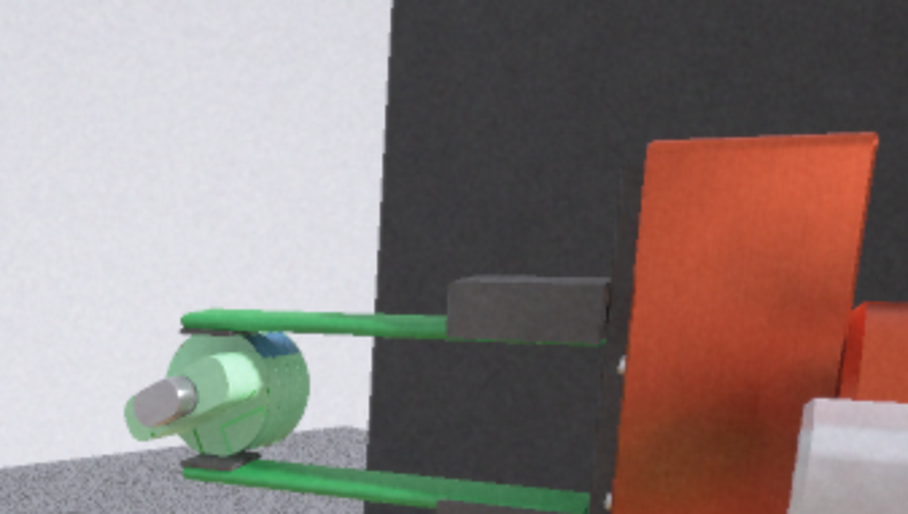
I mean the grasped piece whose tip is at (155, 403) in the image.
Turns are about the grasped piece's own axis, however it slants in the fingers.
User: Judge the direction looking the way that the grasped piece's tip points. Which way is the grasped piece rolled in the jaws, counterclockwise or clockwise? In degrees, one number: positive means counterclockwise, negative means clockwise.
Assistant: -26

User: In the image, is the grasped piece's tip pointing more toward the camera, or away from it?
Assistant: toward
